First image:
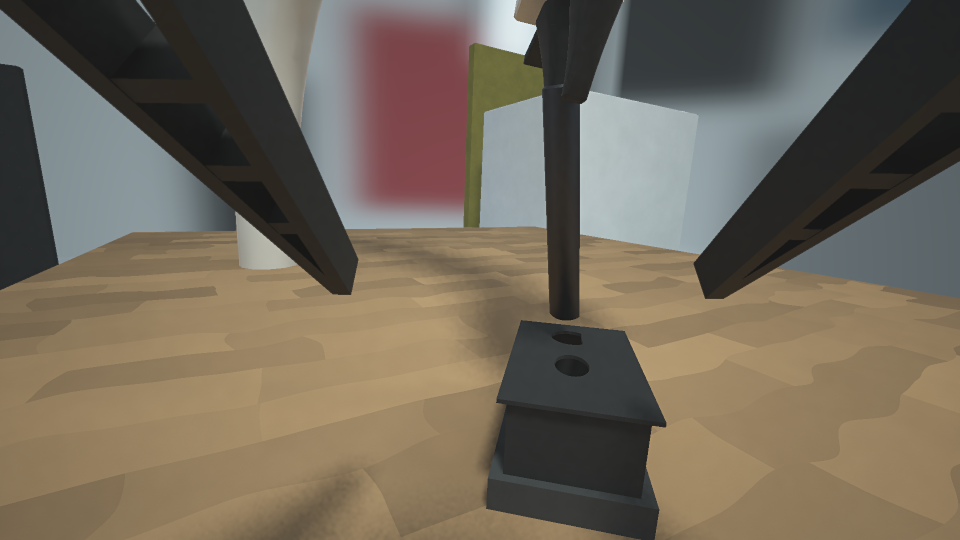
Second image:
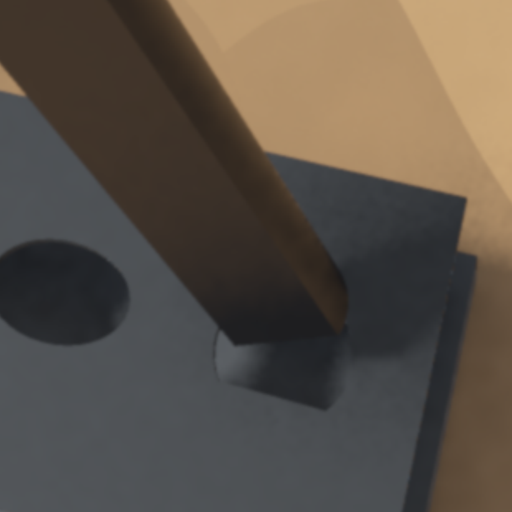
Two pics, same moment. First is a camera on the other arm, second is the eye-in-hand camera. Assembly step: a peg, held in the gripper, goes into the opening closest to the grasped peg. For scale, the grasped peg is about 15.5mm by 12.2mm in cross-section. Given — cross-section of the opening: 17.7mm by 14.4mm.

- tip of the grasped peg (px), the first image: x=566, y=313
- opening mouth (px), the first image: x=570, y=337
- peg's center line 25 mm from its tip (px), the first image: x=565, y=265
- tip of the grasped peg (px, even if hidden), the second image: x=287, y=308
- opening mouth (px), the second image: x=282, y=352
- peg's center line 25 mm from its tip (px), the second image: x=220, y=215
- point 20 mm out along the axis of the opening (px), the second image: x=264, y=311
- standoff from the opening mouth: 11.6 mm
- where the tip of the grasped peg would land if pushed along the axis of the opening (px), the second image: x=296, y=332
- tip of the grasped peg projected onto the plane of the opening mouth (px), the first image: x=564, y=336
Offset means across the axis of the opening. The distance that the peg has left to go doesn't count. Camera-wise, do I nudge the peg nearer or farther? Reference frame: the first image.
nearer
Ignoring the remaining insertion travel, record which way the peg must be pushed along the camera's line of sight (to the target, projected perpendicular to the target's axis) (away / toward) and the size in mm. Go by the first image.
Toward, 1.0 mm
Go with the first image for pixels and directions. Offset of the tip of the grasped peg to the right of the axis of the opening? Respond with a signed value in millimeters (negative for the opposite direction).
-2.9
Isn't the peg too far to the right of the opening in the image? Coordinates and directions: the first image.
No
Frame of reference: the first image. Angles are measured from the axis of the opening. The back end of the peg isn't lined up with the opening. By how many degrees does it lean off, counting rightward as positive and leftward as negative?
-5°
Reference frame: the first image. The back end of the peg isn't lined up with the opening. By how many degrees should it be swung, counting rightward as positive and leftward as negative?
+5°
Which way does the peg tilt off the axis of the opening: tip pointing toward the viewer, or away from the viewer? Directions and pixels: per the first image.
away
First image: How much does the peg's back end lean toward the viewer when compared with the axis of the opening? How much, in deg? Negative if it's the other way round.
13
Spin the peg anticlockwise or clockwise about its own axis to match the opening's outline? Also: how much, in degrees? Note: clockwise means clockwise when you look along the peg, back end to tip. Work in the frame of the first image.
17° clockwise
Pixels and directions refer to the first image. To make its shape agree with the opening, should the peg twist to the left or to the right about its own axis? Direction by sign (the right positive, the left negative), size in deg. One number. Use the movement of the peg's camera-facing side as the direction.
-17
